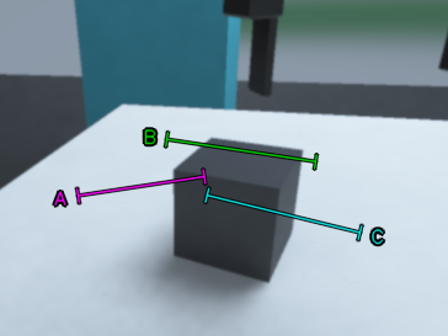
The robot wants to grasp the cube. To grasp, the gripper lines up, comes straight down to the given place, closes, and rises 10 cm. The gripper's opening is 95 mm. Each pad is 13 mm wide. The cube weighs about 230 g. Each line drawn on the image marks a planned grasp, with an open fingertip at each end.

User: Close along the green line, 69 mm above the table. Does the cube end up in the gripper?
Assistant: No.
